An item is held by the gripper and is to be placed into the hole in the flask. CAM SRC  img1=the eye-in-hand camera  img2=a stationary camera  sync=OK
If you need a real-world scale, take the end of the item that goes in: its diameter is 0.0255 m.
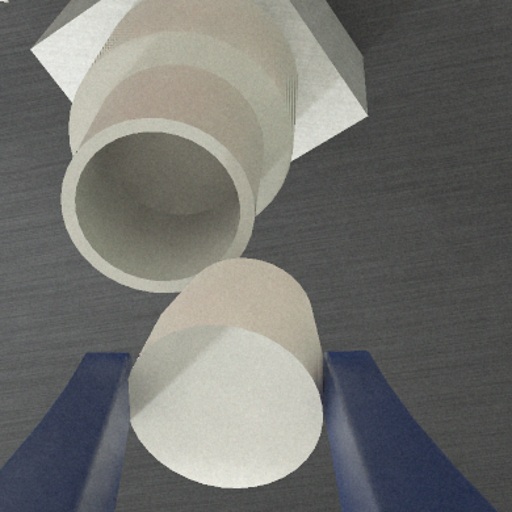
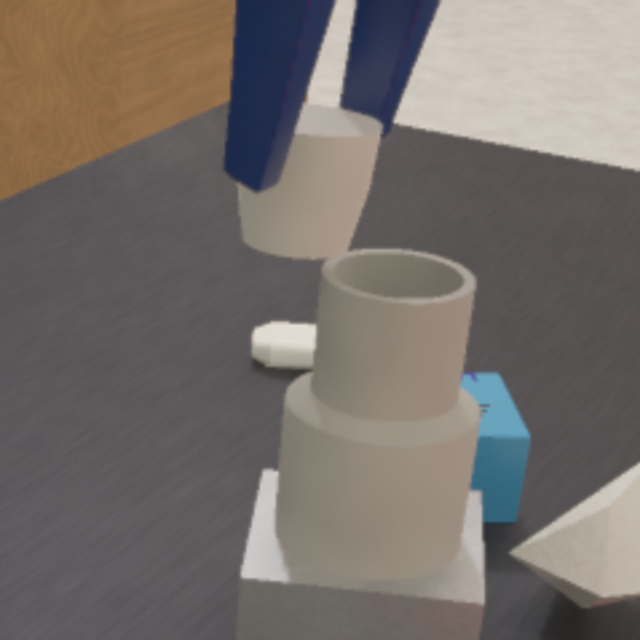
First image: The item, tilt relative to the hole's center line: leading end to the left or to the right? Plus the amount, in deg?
4° right
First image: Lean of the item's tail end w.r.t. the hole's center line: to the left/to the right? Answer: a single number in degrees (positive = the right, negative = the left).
-4
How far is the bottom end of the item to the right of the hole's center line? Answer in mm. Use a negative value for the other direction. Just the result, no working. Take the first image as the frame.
17.2
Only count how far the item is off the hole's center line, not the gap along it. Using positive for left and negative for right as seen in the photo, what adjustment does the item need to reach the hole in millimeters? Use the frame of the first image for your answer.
+17.2 mm
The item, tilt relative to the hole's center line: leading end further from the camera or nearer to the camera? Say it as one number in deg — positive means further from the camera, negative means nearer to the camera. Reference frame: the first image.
-1
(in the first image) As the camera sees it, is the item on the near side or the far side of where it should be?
the far side
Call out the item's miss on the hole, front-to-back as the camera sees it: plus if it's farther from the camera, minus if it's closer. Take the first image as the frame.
+12.0 mm
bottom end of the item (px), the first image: (247, 316)
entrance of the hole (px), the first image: (157, 208)
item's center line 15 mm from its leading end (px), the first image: (232, 372)
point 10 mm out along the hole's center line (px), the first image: (147, 239)
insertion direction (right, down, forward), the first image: [0.09, -0.43, 0.90]
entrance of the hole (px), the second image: (398, 275)
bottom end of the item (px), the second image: (295, 242)
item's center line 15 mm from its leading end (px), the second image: (304, 165)
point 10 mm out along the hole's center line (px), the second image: (404, 225)
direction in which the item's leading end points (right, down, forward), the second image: [-0.09, 0.86, 0.50]
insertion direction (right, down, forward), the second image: [-0.04, 0.84, 0.54]
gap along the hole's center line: 5.7 mm
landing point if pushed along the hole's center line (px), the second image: (292, 270)
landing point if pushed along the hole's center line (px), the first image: (249, 297)
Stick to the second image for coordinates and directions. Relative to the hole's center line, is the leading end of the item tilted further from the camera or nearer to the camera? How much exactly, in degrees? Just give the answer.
3° nearer
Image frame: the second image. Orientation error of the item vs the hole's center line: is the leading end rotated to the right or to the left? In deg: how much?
2° left
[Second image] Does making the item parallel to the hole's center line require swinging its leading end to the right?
yes
